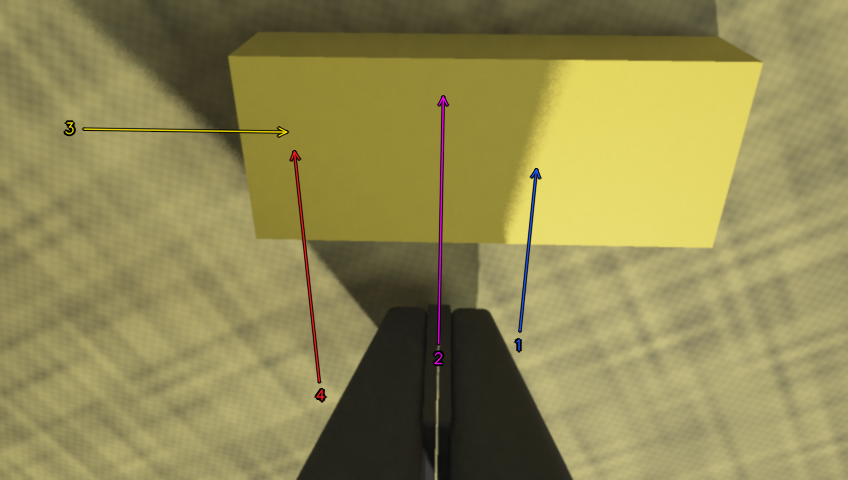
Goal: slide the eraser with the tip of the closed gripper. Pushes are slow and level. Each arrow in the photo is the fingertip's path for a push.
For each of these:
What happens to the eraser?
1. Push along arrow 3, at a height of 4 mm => It slides along with almost no turn.
